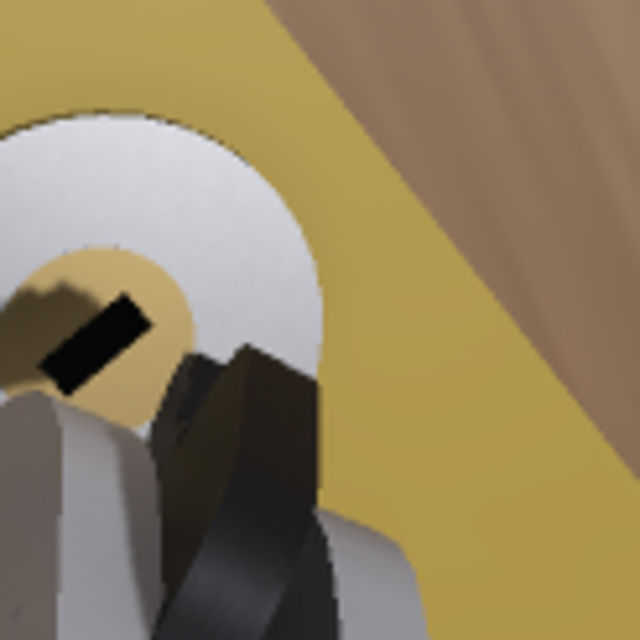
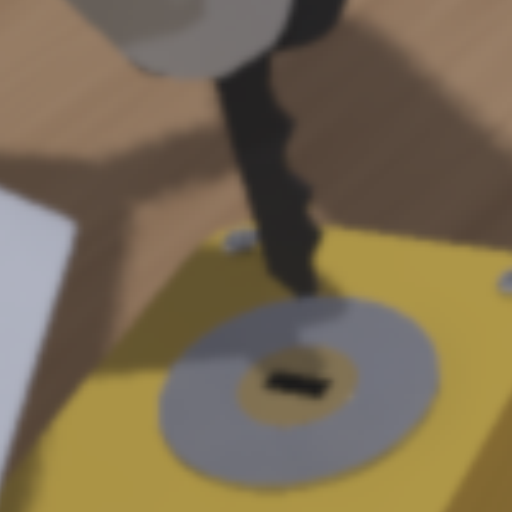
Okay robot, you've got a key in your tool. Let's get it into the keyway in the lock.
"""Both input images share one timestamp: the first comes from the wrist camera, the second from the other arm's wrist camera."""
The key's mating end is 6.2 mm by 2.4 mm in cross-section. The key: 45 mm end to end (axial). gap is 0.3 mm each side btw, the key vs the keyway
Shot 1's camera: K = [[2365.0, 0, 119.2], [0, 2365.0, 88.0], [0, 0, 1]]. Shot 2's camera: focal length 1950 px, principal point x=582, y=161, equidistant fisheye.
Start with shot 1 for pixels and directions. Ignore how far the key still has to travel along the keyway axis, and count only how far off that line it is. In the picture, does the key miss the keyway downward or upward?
It misses upward in the picture.

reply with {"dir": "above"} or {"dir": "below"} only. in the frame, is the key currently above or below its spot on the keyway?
{"dir": "above"}

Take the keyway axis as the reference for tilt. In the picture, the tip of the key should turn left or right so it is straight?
left

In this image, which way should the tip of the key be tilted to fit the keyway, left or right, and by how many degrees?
Left, 17 degrees

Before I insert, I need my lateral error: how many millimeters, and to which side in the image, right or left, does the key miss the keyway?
3.2 mm, right

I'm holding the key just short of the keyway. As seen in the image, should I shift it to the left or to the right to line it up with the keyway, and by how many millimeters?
To the left, 3.2 mm

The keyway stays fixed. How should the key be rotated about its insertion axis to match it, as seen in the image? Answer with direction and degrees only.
clockwise 25 degrees

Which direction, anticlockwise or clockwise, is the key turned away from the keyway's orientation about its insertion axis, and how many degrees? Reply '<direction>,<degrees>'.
anticlockwise,25

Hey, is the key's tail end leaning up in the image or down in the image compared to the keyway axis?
up

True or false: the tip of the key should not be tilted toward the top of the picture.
False
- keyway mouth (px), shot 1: x=95, y=344
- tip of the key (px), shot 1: x=197, y=374
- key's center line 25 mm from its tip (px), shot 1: x=169, y=550
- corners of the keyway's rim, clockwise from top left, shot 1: x=36, y=363, x=124, y=290, x=154, y=325, x=66, y=398
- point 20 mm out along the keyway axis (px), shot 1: x=173, y=476
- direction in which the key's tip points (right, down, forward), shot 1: [0.08, -0.20, 0.98]
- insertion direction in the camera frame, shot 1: [-0.21, -0.24, 0.95]
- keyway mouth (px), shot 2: x=297, y=385
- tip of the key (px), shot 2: x=309, y=292
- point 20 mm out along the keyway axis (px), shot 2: x=256, y=220
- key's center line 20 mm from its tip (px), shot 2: x=253, y=91
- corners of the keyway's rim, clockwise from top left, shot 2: x=273, y=370, x=334, y=380, x=321, y=400, x=260, y=389
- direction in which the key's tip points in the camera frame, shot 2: [0.21, 0.93, 0.30]
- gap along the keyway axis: 12.4 mm
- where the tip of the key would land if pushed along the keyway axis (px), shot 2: x=333, y=391
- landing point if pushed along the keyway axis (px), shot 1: x=147, y=301
